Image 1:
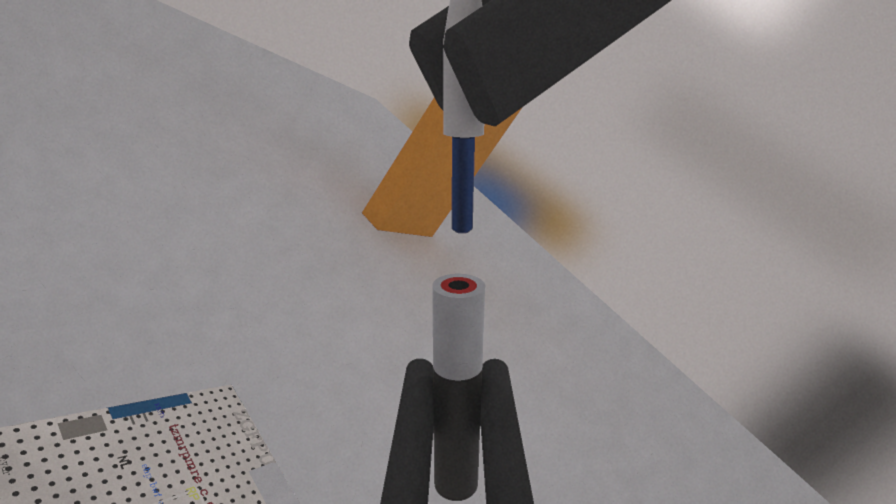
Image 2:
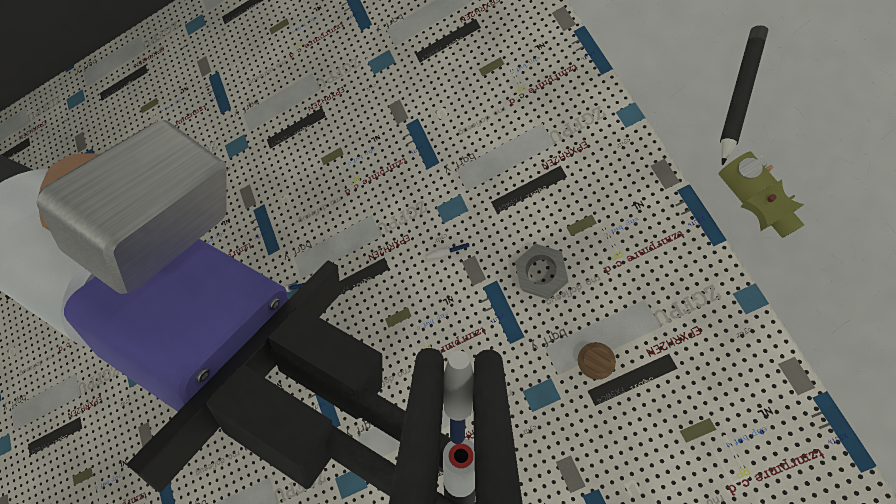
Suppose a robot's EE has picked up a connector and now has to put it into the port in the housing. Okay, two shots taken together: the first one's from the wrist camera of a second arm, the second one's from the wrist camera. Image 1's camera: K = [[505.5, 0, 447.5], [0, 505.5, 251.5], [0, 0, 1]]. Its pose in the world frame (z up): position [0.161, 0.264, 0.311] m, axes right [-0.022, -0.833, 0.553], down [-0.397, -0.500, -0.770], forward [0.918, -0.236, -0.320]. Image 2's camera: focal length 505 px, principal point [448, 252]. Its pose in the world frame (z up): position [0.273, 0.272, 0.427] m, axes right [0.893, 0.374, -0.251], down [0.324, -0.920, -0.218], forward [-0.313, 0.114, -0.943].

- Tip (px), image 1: [462, 231]
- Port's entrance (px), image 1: [458, 285]
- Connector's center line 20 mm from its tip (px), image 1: [463, 121]
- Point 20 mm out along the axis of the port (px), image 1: [460, 187]
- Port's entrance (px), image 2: [461, 455]
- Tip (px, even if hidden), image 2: [457, 437]
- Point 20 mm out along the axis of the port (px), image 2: [462, 425]
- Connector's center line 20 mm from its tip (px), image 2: [458, 403]
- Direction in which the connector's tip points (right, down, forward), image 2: [0.00, 0.69, 0.73]
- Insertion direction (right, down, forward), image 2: [0.00, 0.69, 0.73]
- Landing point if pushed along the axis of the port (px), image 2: [456, 455]
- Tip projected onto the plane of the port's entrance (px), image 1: [461, 287]
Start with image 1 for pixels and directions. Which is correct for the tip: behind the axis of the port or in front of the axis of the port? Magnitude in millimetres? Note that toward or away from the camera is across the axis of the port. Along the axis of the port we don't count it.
1.1 mm in front
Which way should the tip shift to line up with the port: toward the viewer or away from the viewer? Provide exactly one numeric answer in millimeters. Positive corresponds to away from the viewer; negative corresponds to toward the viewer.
+1.1
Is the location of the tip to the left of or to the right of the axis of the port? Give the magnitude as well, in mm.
0.5 mm right
